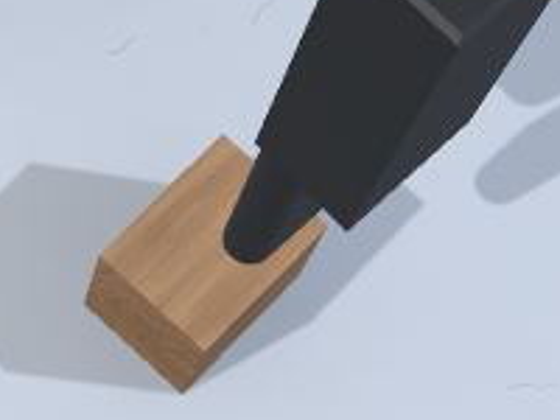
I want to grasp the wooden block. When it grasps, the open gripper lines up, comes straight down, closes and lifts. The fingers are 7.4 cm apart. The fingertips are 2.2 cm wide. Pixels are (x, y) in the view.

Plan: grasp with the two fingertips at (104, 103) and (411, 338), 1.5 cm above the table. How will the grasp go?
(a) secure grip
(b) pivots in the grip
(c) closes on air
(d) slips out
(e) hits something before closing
a
